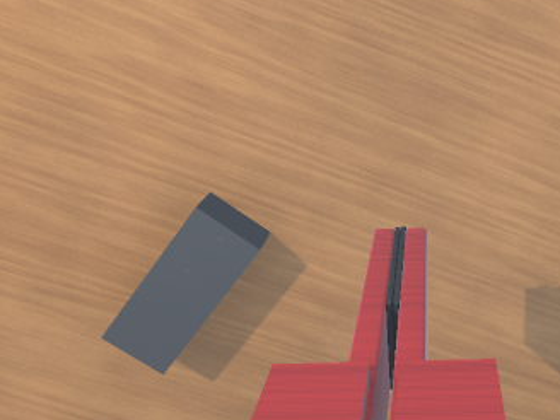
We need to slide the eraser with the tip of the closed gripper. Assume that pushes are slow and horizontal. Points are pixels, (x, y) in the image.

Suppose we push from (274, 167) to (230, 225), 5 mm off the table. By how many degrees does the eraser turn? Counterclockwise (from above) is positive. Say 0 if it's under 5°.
0
